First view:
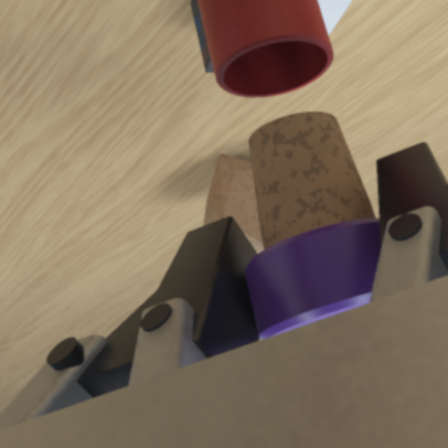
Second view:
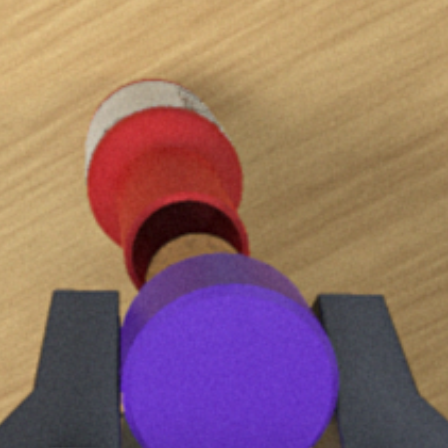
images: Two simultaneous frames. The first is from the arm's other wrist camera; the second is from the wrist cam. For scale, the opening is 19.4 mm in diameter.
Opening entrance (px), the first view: (276,69)
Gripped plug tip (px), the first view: (293,132)
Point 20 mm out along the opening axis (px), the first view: (303,169)
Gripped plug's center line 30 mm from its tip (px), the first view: (338,300)
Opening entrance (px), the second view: (187,253)
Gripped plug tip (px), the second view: (196,282)
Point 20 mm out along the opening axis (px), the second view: (202,302)
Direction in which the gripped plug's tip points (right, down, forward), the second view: [-0.02, -0.18, 0.98]
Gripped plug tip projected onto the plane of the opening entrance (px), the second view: (187,253)
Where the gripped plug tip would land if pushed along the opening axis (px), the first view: (276,70)
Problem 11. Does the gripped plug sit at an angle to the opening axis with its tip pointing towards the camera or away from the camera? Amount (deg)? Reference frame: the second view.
Towards, 0.1°
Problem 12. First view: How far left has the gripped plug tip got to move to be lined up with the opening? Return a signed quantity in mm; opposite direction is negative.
0.0
